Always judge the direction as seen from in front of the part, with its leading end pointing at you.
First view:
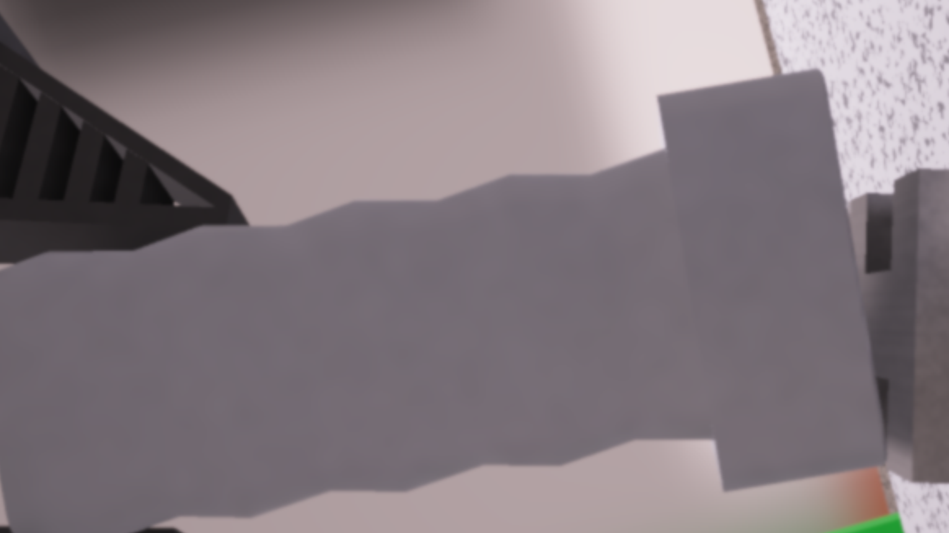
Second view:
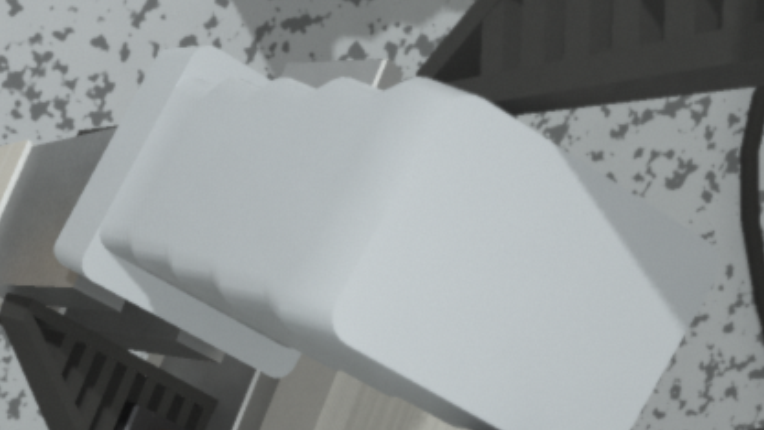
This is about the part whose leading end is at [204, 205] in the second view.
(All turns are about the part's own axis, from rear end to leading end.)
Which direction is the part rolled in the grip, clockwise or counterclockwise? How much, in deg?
Counterclockwise, 25.2°
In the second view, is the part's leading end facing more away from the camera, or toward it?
Away
